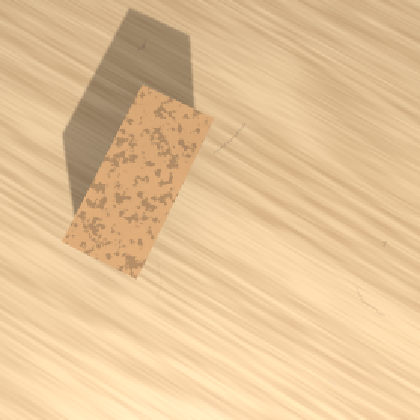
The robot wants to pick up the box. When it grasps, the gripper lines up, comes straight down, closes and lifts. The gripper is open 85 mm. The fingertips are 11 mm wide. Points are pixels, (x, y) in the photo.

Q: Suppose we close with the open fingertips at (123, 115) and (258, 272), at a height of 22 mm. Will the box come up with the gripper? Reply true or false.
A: true
